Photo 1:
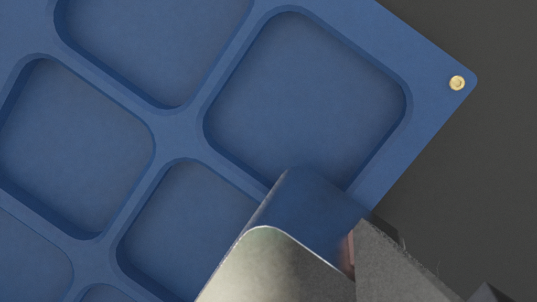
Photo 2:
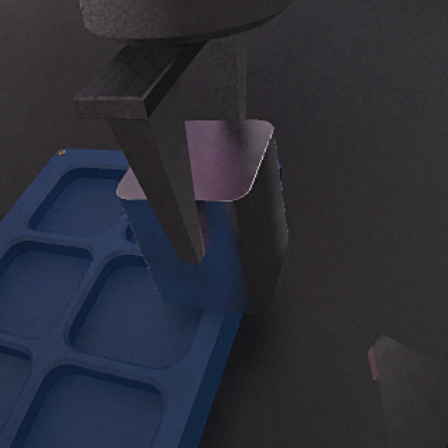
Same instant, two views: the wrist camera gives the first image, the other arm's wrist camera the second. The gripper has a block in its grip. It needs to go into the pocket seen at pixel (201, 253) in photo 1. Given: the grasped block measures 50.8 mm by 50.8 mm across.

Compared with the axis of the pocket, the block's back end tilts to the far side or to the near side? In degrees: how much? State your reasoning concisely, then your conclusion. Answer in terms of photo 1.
Leading end at (312, 252)
30 mm back along its center line: (301, 292)
If it were straight, that would be at (307, 295)
The difference has a component of 1.2 px to the near side
At about 2.93 px/mm, that's 1.2 / 2.93 = 0.4 mm
Its back end leans asin(0.4 / 30) = 1° that way, so its leading end points to the far side
So: 1° to the near side
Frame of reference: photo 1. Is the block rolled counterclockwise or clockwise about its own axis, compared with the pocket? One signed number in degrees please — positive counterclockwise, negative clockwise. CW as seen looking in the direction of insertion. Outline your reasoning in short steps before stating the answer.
Across its leading end, its midline runs from (255, 212) to (370, 293)
Matched to the pocket, that would run from (256, 210) to (368, 294)
So it's rolled about 2° counterclockwise
So: 2
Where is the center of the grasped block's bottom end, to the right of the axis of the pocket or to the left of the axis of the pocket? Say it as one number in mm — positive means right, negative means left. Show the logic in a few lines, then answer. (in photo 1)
Leading end at (312, 252), pocket at (201, 253)
Gap along the axis ≈ 1.9 mm
Pushed straight in, it lands at (312, 250)
Its miss has a component of 103.6 px right
Scale that way ≈ 2.68 px/mm
Offset = 103.6 / 2.68 = 38.7 mm
So: 38.7
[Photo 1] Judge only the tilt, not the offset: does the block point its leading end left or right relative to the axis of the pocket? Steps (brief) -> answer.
Leading end at (312, 252)
30 mm back along its center line: (301, 292)
If it were straight, that would be at (307, 295)
The difference has a component of 6.6 px left
At about 3.3 px/mm, that's 6.6 / 3.3 = 2.0 mm
Its back end leans asin(2.0 / 30) = 4° that way, so its leading end points right
So: Right
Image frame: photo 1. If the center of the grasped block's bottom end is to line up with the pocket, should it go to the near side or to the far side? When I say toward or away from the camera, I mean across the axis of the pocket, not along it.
Far side
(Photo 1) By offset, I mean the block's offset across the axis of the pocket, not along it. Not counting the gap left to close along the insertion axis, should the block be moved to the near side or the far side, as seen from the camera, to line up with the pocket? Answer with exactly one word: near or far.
far
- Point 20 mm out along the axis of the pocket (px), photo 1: (186, 278)
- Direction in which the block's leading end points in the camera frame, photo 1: [0.19, -0.21, 0.96]
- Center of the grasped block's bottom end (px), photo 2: (225, 265)
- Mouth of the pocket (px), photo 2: (139, 303)
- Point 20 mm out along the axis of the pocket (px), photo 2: (127, 273)
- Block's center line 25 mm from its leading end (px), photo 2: (214, 224)
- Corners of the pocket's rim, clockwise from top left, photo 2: (111, 249), (219, 264), (176, 370), (58, 343)
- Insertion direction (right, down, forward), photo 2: [0.06, 0.62, 0.78]
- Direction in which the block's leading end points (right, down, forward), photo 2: [0.12, 0.63, 0.77]
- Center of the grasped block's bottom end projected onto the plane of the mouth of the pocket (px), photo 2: (226, 268)
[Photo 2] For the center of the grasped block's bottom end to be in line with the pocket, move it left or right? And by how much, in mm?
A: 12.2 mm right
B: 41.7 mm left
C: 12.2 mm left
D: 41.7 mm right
B
